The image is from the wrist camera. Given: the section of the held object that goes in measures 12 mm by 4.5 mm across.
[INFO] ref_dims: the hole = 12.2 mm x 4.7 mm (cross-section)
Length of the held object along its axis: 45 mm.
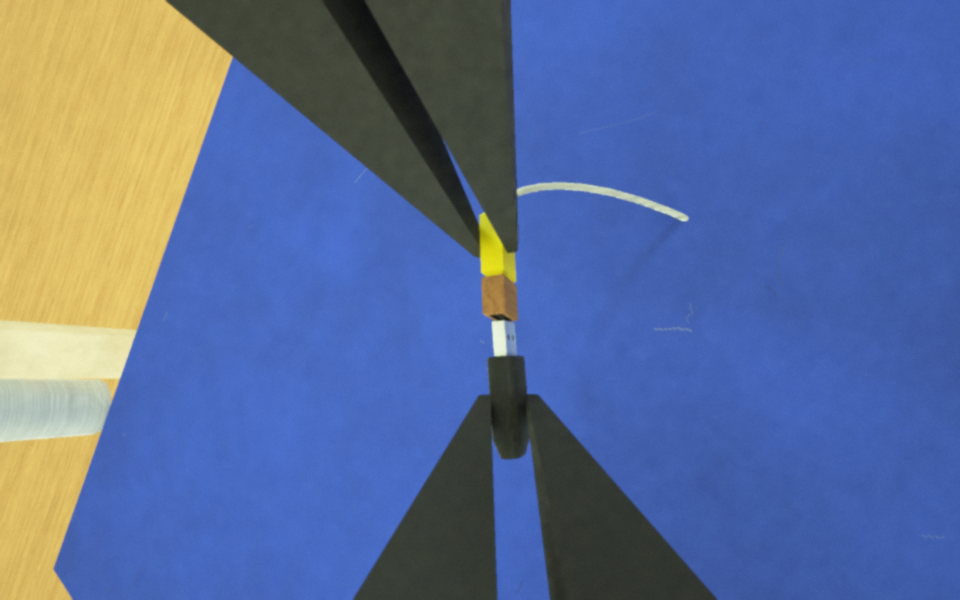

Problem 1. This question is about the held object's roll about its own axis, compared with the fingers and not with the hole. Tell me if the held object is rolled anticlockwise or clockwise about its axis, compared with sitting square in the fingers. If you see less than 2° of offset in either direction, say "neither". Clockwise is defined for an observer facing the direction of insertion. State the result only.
Anticlockwise

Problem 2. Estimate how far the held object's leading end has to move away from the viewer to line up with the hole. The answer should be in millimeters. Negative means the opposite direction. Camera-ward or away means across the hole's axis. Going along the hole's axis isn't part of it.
-3.1

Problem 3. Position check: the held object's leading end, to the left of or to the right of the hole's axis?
Right

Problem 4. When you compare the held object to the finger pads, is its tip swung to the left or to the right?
Left

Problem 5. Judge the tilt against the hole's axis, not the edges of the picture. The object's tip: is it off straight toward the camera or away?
Toward, by 6°.

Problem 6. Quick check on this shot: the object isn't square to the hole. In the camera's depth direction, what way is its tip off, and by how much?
Toward the camera, 6°

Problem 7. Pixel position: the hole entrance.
(501, 318)

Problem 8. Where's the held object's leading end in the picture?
(503, 321)

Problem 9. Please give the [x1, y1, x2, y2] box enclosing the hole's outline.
[488, 313, 512, 321]

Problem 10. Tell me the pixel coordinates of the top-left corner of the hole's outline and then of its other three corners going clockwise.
(488, 315), (502, 313), (512, 320), (500, 321)

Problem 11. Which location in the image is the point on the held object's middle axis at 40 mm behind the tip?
(512, 440)

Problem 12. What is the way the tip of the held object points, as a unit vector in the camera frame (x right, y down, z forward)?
[-0.07, -0.99, 0.15]

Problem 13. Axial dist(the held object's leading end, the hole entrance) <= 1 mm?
Yes

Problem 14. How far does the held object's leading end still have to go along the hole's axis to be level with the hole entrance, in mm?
0.8 mm

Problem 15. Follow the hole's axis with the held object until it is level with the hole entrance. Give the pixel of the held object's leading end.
(503, 319)
